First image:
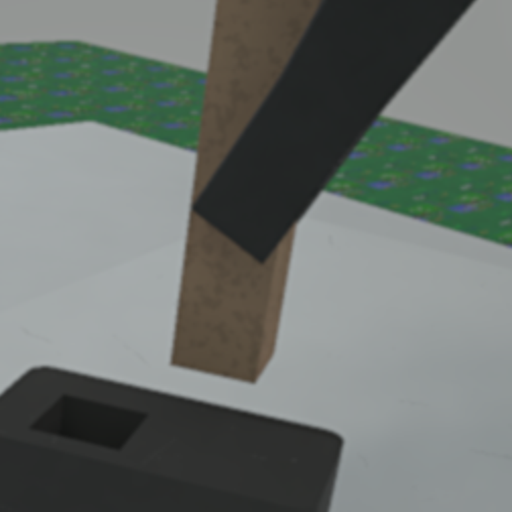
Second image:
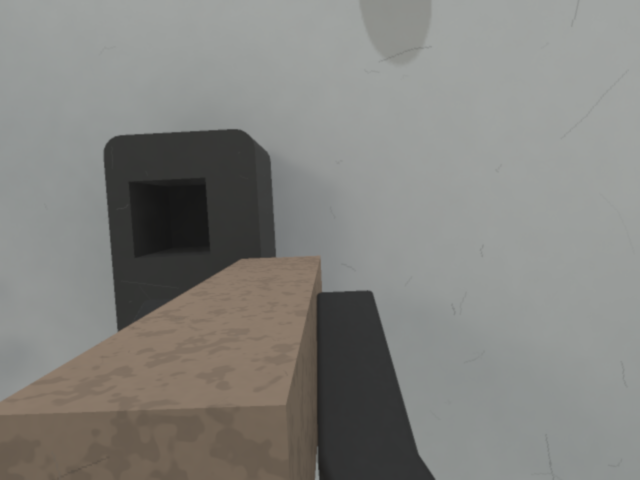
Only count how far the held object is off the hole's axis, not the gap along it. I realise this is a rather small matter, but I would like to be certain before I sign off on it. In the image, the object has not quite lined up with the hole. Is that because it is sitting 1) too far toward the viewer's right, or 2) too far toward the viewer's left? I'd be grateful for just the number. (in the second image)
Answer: 1

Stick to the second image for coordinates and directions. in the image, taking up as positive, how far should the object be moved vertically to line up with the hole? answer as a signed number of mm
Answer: +18 mm
